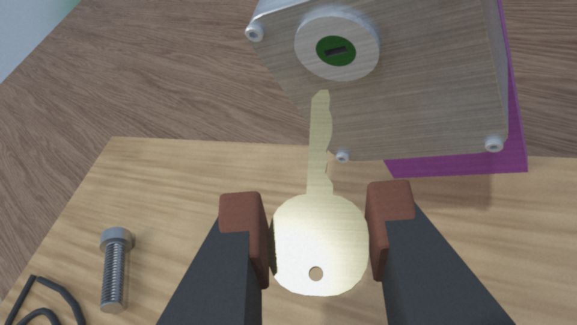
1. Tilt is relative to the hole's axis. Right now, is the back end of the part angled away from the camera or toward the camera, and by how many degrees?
Away from the camera, 9 degrees
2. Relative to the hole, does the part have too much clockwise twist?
Yes.
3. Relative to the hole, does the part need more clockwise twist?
No.
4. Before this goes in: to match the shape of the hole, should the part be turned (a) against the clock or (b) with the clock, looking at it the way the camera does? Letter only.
a
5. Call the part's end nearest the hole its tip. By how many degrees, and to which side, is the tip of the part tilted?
11° to the left
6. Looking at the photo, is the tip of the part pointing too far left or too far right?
It's pointing too far left.
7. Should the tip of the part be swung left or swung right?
It should be swung right.
